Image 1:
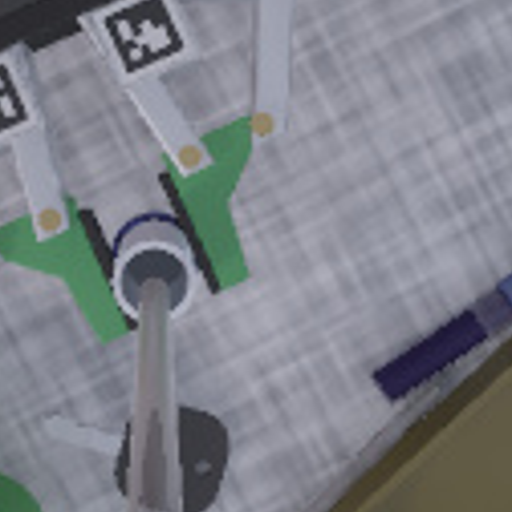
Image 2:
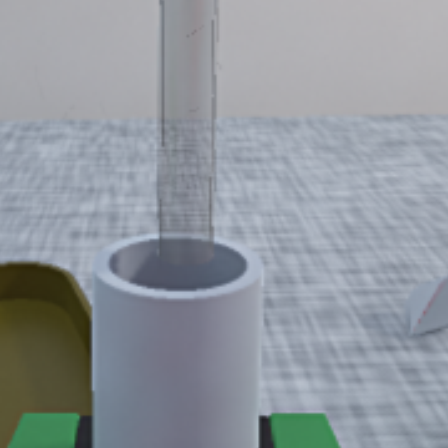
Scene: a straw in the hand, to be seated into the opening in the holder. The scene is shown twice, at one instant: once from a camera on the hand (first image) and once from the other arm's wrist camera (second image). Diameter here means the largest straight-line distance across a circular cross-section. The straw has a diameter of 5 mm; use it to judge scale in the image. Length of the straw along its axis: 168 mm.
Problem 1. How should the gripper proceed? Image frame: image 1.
It's lined up and straight, so slide it straight in.
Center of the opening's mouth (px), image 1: [154, 282]
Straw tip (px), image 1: [154, 291]
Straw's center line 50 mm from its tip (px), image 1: [154, 352]
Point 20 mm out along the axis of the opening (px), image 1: [153, 302]
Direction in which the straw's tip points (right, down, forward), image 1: [0.01, -0.02, 1.00]
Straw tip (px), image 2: [185, 254]
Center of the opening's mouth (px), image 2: [177, 262]
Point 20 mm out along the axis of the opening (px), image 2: [181, 30]
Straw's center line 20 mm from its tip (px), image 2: [188, 26]
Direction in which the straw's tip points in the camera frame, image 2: [-0.01, 0.99, 0.15]
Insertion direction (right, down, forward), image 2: [-0.01, 0.99, 0.16]
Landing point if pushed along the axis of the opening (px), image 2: [185, 256]
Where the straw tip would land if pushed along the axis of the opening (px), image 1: [154, 291]
